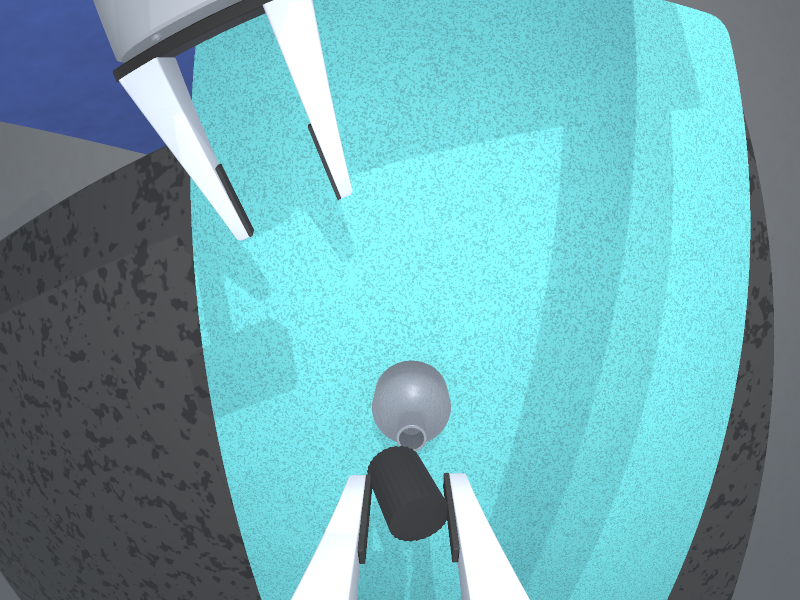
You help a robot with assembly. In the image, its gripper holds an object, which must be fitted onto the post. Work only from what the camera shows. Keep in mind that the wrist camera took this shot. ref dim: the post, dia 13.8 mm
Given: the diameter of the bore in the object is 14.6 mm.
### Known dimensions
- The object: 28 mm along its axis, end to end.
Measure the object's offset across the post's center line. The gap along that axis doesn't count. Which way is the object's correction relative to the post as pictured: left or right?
Right
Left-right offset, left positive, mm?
6.6 mm
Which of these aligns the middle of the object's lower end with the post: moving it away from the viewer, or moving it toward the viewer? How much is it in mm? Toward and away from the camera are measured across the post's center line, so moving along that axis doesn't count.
7.2 mm away
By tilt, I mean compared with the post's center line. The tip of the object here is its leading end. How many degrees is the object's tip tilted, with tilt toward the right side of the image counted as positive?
-18.9°
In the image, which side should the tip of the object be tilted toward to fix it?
Right
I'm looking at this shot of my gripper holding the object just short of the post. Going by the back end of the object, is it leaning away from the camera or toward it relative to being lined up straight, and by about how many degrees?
Away from the camera, 6.7°
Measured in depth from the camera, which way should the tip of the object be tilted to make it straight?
Away from the camera
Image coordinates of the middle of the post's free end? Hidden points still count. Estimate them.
[411, 438]
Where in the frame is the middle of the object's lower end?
[394, 468]
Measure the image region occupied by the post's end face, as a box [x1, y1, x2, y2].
[396, 425, 426, 451]
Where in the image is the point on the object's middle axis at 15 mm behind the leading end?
[406, 494]
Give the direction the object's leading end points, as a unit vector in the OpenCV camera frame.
[-0.30, -0.27, 0.92]
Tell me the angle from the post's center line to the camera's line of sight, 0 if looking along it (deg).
28.0
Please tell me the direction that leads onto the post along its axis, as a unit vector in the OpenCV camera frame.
[0.02, -0.16, 0.99]
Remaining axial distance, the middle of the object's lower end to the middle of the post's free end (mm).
37.2 mm
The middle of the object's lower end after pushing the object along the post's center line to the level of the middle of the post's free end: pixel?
[397, 424]
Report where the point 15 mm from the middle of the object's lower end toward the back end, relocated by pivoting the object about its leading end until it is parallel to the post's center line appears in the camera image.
[392, 491]
